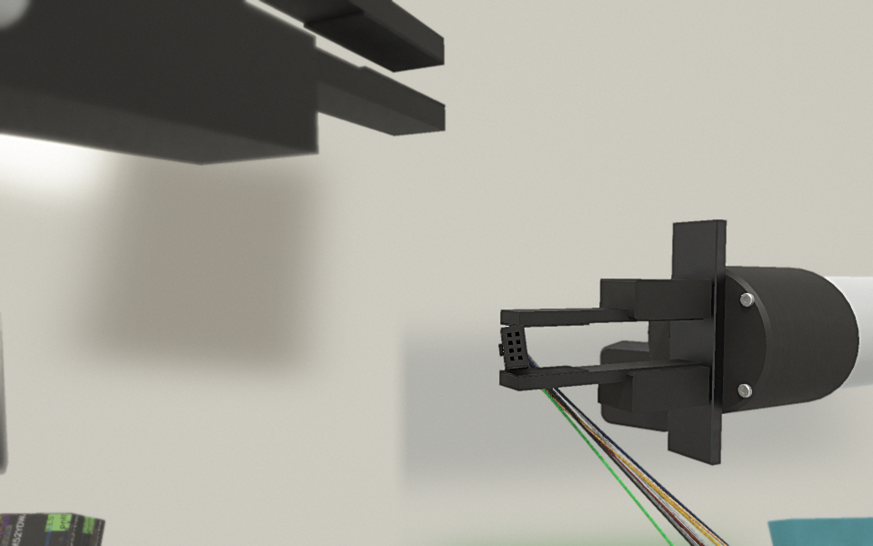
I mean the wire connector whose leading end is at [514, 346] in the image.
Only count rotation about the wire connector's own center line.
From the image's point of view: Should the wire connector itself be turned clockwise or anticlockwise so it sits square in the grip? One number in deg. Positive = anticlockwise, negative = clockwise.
-8
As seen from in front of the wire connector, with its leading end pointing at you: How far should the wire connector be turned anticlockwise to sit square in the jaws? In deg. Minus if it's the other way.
-8
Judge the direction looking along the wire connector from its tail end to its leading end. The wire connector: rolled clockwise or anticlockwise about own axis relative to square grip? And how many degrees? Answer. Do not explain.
clockwise, 8 degrees
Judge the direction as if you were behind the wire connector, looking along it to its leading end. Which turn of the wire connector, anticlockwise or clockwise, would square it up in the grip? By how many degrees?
anticlockwise, 8 degrees
